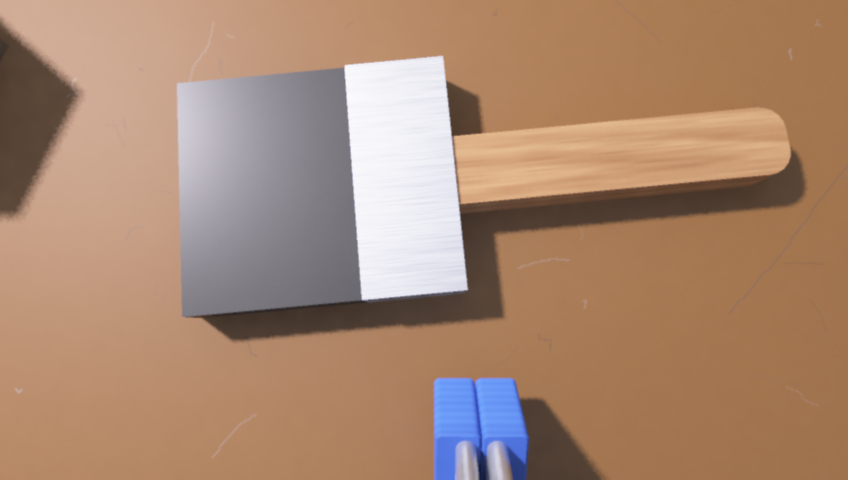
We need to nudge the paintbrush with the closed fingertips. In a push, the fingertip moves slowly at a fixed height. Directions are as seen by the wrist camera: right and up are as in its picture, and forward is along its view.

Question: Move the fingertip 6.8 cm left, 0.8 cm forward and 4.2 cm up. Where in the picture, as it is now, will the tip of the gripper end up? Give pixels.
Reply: (213, 243)

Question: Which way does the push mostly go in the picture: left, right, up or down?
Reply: left

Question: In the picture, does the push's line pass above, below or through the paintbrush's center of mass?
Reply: Below it

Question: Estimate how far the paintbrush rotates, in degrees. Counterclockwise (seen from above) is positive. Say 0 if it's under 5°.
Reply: -17
